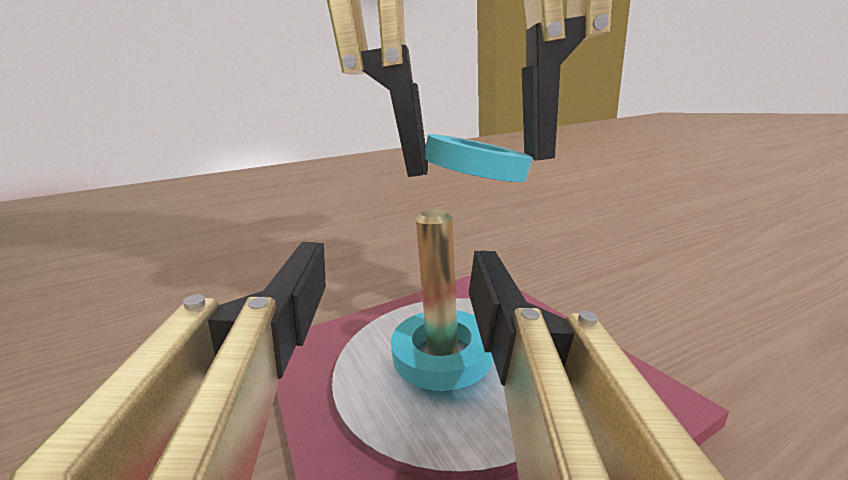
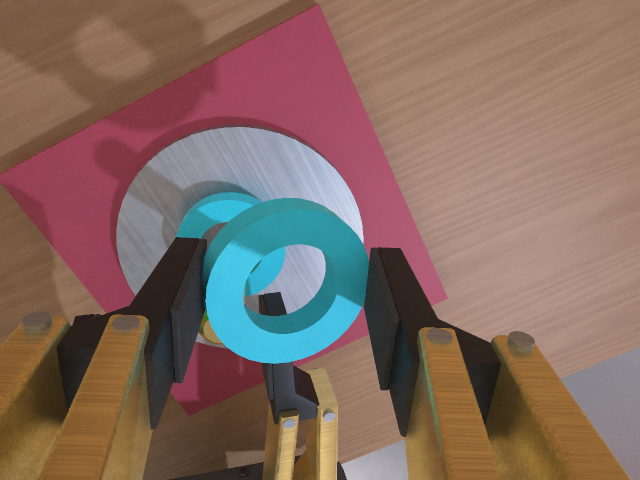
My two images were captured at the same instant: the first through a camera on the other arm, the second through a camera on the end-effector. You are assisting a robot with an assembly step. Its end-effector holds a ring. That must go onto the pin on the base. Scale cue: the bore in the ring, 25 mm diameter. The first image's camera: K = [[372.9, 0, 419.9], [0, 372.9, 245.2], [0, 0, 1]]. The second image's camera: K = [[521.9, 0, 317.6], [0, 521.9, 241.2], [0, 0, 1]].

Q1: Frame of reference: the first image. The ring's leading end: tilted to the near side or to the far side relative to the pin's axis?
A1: Near side
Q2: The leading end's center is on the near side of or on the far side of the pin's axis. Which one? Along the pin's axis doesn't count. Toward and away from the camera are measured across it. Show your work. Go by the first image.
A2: The first image: leading end at (474, 168), pin at (433, 212)
The second image: leading end at (281, 274), pin at (219, 329)
Let g be the gap along the axis, d the offset away from the first image's camera, and s the offset to the right in the first image
s ≈ 16.2 mm
In the first image it looks 17.3 mm out along the axis: 0.96 g + 0.29 d - 0.02 s = 17.3
In the second image it looks -15.9 mm out along the axis: 0.56 g - 0.82 d - 0.07 s = -15.9
Solving: g = 10.7 mm, d = 25.3 mm
Final answer: Far side
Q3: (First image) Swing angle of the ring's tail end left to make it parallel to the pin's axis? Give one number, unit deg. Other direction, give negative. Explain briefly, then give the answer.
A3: Leading end at (474, 168)
10 mm back along its center line: (480, 143)
If it were straight, that would be at (473, 143)
The difference has a component of 6.6 px right
At about 2.52 px/mm, that's 6.6 / 2.52 = 2.6 mm
Its tail end leans asin(2.6 / 10) = 15° that way, so its leading end points left
Final answer: +15
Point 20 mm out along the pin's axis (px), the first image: (430, 157)
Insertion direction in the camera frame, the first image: [0.07, 0.92, 0.37]
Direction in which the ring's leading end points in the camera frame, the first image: [-0.19, 0.92, 0.35]
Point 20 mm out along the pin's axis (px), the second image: (213, 372)
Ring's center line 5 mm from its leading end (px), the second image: (287, 283)
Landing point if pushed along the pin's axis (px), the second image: (280, 256)
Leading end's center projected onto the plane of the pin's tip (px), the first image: (474, 193)
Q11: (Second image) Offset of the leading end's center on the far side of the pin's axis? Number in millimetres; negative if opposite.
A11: -25.2
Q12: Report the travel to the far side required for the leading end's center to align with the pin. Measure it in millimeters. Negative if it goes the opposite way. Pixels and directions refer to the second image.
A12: +25.2
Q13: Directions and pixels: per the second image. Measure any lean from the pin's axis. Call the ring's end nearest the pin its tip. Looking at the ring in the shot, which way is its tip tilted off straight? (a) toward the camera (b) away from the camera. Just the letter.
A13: b
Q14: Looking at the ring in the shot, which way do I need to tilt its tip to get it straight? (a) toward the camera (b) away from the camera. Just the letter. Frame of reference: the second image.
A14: a
